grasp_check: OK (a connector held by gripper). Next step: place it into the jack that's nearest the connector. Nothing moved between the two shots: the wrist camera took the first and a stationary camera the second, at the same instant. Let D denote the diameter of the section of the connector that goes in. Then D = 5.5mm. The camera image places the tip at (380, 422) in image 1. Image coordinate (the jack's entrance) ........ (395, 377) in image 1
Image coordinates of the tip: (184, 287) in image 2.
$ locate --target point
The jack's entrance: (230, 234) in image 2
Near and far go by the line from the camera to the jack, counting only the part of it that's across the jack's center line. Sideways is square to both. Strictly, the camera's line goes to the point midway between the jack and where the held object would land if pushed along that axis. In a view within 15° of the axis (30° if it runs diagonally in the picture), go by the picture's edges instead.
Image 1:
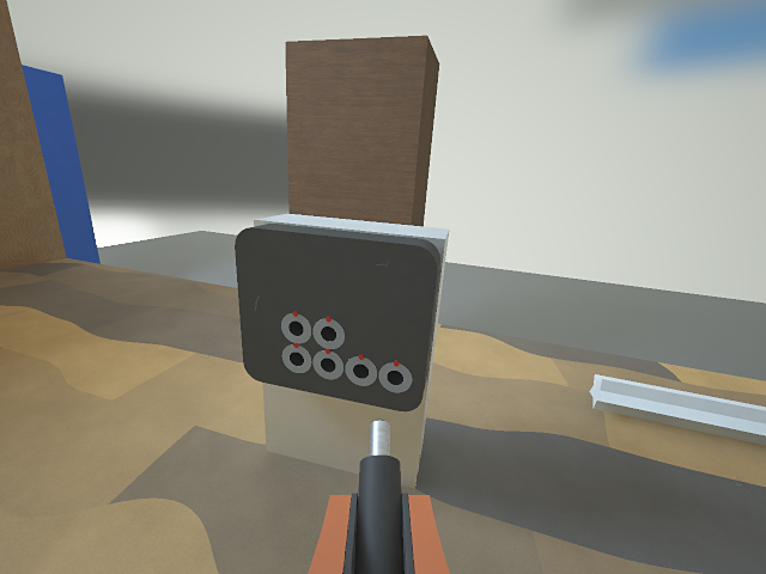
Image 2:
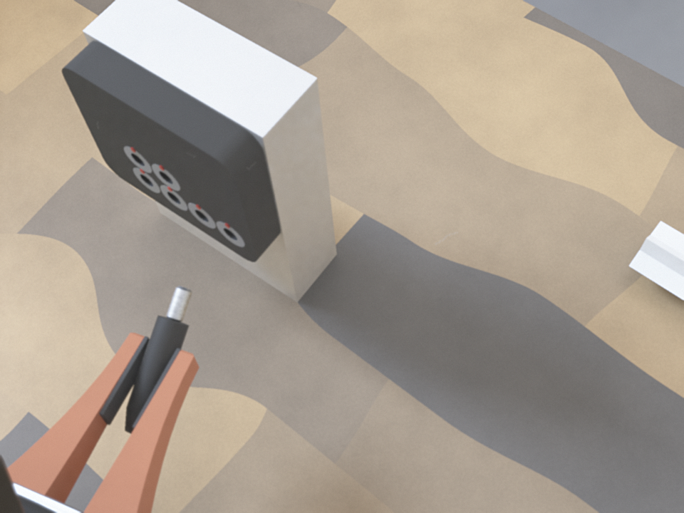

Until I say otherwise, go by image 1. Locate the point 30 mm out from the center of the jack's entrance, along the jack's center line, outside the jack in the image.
(372, 438)
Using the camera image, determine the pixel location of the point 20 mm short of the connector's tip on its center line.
(379, 503)
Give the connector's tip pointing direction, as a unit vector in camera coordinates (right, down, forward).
[0.00, -0.65, 0.76]
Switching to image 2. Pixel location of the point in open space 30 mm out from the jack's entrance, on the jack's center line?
(170, 302)
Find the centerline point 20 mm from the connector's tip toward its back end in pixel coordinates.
(164, 347)
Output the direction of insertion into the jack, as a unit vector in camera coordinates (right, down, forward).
[0.59, -0.72, 0.36]
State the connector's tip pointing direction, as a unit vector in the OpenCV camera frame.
[0.31, -0.95, 0.06]
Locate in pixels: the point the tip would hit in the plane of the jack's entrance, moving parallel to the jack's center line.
(231, 234)
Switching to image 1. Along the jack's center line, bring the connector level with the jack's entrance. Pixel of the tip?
(396, 377)
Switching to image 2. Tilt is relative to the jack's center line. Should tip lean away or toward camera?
away
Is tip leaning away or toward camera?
toward
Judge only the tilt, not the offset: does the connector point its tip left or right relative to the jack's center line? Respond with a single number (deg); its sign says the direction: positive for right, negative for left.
-23
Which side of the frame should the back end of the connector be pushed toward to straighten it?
Left
